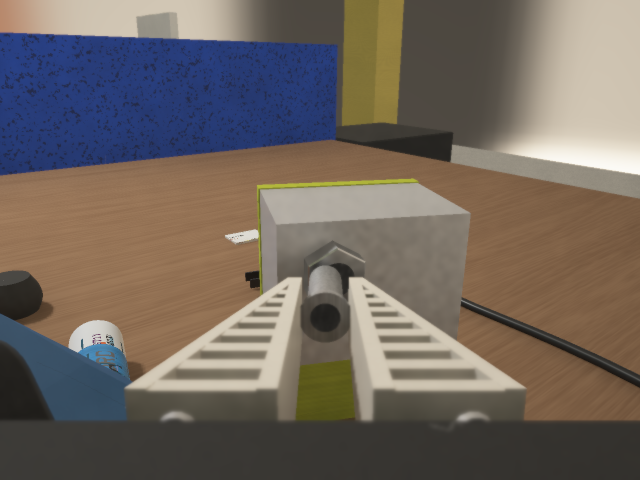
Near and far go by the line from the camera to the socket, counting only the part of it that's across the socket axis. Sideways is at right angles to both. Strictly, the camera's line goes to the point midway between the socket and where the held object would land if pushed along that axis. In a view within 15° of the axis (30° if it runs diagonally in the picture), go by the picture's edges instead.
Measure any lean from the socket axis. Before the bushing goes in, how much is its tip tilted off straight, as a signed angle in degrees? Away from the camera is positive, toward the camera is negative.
+12°

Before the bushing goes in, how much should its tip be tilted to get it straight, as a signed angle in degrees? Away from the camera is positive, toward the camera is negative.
-12°

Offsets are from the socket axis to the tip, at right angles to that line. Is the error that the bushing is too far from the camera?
No

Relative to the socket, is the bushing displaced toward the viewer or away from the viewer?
Toward the viewer

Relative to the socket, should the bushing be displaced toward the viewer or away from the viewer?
Away from the viewer

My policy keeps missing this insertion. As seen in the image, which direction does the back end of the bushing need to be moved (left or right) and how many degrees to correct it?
Right, 8 degrees

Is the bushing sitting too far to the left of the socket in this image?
Yes

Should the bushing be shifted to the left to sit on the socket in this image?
No

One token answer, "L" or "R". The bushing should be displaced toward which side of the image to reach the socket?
R
